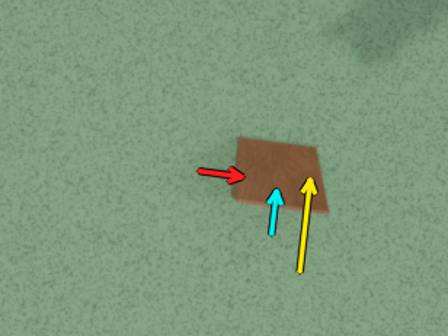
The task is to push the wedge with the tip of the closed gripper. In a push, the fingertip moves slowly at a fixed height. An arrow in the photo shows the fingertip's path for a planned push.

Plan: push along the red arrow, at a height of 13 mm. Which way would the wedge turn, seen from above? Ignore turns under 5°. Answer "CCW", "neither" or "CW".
neither
